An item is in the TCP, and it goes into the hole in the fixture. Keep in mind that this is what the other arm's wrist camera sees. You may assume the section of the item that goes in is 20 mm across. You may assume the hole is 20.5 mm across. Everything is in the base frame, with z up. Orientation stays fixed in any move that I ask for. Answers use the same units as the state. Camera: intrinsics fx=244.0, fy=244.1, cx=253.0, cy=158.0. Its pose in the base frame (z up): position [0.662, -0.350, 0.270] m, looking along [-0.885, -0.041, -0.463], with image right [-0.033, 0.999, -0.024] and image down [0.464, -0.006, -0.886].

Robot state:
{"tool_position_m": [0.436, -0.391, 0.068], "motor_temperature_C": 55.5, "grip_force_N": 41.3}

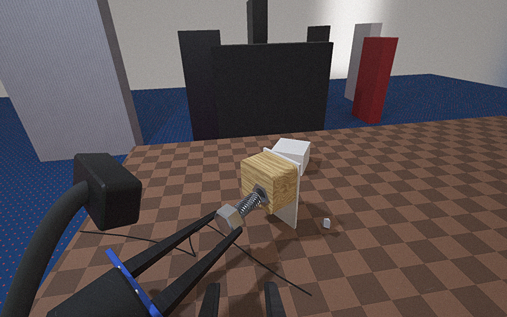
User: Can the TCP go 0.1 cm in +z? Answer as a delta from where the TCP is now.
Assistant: [0.000, 0.000, 0.001]
